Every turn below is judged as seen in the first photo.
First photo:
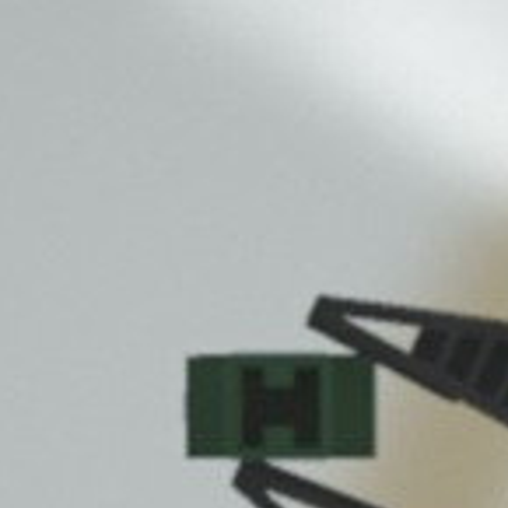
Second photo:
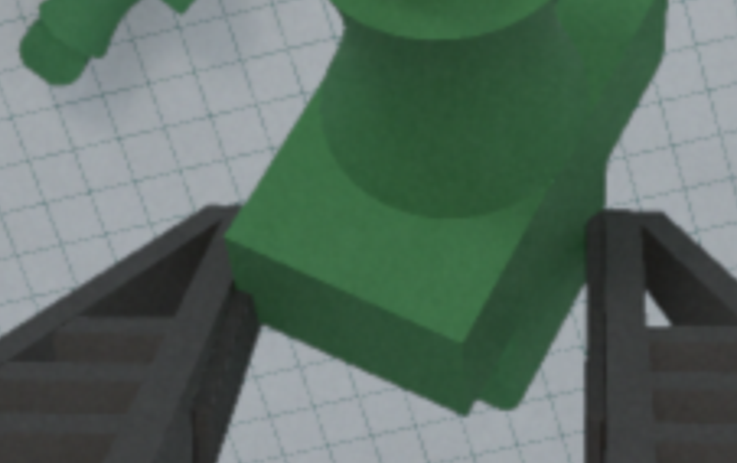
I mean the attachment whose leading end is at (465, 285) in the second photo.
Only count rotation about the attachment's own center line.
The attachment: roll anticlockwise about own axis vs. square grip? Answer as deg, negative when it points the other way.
25.0
